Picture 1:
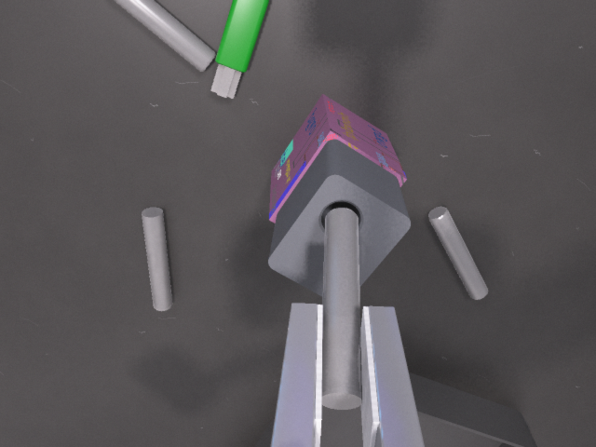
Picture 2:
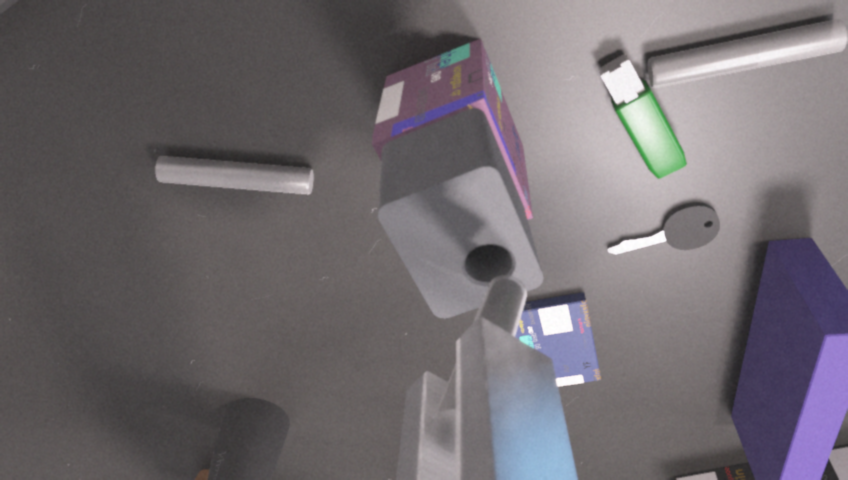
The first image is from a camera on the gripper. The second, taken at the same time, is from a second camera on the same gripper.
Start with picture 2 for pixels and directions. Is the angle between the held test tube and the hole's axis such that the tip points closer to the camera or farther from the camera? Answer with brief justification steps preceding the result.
Tip at [507, 291]
10 mm back along its center line: [502, 306]
If it were straight, that would be at [511, 313]
The difference has a component of 6.8 px closer to the camera
At about 2.54 px/mm, that's 6.8 / 2.54 = 2.7 mm
Its rear end leans asin(2.7 / 10) = 16° that way, so its tip points farther from the camera
Answer: Farther
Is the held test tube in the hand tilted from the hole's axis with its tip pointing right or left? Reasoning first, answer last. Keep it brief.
Tip at [507, 291]
10 mm back along its center line: [502, 306]
If it were straight, that would be at [511, 313]
The difference has a component of 8.4 px left
At about 3.44 px/mm, that's 8.4 / 3.44 = 2.4 mm
Its rear end leans asin(2.4 / 10) = 14° that way, so its tip points right
Answer: Right
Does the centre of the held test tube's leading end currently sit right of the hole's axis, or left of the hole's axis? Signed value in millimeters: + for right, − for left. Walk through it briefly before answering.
Tip at [507, 291], hole at [488, 265]
Gap along the axis ≈ 9.0 mm
Pushed straight in, it lands at [504, 272]
Its miss has a component of 13.7 px right
Scale that way ≈ 3.19 px/mm
Offset = 13.7 / 3.19 = 4.3 mm
Answer: 4.3
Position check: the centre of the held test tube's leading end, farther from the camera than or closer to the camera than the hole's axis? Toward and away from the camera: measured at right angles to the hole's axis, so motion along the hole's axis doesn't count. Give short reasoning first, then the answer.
Picture 2: tip at [507, 291], hole at [488, 265]
Picture 1: tip at [341, 217], hole at [341, 220]
Let g be the gap along the axis, d the offset away from picture 2's camera, and s the offset to the right in picture 2
s ≈ 4.3 mm
In picture 2 it looks 8.7 mm out along the axis: 0.62 g + 0.78 d - 0.01 s = 8.7
In picture 1 it looks -1.1 mm out along the axis: 0.47 g - 0.58 d - 0.67 s = -1.1
Solving: g = 8.9 mm, d = 4.1 mm
Answer: Farther
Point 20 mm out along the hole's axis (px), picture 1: [342, 247]
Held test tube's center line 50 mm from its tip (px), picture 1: [341, 342]
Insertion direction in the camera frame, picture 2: [-0.02, -0.58, 0.81]
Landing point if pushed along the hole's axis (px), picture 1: [341, 206]
